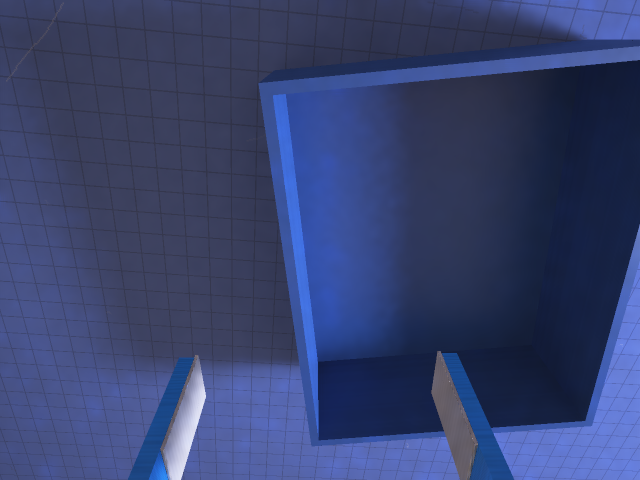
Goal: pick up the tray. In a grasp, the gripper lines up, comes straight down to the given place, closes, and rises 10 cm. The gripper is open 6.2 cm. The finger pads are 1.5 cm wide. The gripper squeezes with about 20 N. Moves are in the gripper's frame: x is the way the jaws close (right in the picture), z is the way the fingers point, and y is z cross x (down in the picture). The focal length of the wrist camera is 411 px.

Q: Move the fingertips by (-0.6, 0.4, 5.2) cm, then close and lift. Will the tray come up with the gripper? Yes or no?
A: No

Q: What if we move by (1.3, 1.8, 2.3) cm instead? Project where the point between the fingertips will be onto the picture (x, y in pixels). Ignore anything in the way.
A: (358, 364)

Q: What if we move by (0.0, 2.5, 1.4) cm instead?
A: (318, 398)

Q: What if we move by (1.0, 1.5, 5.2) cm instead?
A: (341, 306)

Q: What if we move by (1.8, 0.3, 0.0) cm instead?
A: (384, 381)

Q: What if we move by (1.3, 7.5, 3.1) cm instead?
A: (350, 455)

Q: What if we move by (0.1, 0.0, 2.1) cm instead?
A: (322, 325)

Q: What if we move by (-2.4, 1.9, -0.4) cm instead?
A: (234, 437)
